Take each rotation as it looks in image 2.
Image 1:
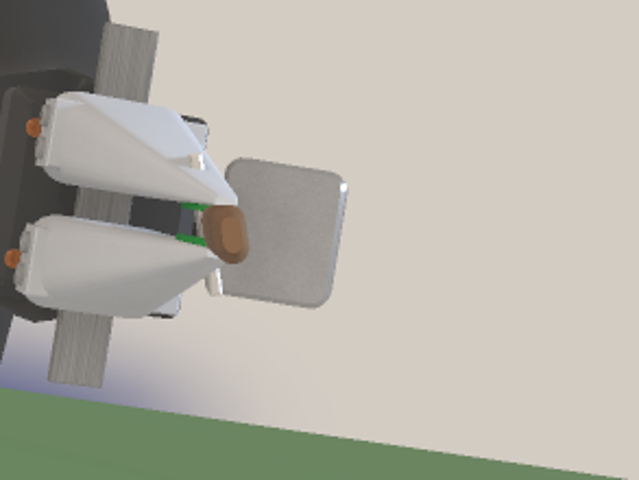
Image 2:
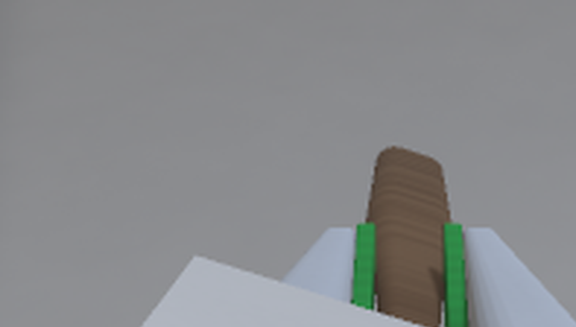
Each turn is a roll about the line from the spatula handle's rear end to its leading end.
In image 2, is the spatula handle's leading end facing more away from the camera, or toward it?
Away

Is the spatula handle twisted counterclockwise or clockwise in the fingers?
Clockwise
